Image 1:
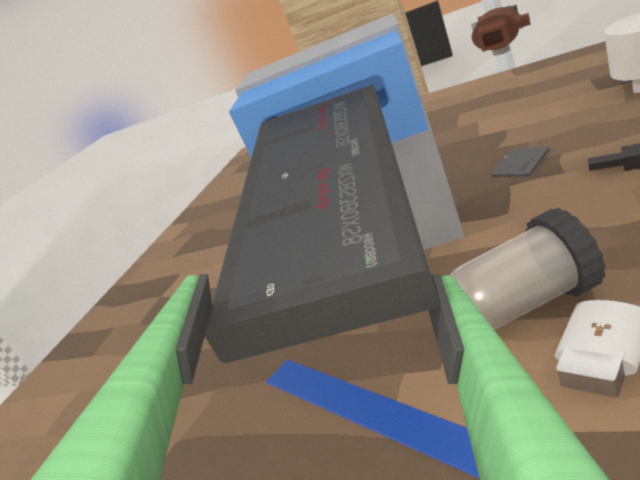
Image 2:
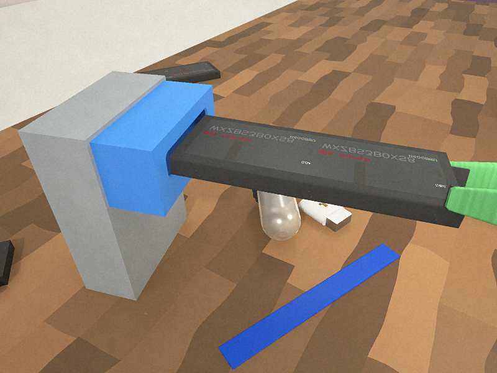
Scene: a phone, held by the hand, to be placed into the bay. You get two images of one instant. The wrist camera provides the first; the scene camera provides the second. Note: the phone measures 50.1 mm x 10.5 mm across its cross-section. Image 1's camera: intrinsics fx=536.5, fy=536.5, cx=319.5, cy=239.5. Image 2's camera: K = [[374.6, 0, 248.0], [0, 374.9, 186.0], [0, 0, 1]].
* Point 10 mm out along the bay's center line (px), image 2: [207, 142]
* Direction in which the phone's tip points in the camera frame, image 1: [0.00, -0.53, 0.85]
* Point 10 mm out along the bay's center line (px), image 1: [324, 121]
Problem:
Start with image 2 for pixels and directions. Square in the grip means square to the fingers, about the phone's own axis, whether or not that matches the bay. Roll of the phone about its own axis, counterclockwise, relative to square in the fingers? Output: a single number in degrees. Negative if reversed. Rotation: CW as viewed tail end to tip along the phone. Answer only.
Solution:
19
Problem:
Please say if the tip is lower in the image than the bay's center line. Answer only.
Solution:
Yes
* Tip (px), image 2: [189, 141]
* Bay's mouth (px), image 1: [325, 113]
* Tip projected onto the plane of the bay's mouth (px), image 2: [187, 141]
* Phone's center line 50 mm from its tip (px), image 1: [319, 165]
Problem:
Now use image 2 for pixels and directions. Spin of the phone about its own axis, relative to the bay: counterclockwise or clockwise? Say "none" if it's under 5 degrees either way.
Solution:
none
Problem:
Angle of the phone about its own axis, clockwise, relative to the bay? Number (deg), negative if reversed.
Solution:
3
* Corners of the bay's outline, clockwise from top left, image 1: [261, 121], [380, 75], [390, 105], [274, 149]
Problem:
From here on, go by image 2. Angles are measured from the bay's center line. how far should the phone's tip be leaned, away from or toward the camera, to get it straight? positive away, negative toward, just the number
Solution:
+3°
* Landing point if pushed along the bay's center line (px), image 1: [319, 114]
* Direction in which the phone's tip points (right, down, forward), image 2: [-0.97, -0.18, 0.17]
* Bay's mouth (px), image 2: [189, 140]
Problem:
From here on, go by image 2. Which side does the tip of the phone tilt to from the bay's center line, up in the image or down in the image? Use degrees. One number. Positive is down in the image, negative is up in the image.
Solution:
-2
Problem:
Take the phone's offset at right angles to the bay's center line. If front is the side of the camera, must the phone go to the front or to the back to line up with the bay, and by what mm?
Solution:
To the back, 2.2 mm.
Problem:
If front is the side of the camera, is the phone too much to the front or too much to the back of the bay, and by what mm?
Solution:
Too much to the front, 2.2 mm.
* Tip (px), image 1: [319, 115]
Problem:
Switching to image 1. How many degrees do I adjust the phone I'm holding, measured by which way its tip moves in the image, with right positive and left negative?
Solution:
3°
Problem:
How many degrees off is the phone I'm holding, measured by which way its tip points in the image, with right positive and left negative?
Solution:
-3°
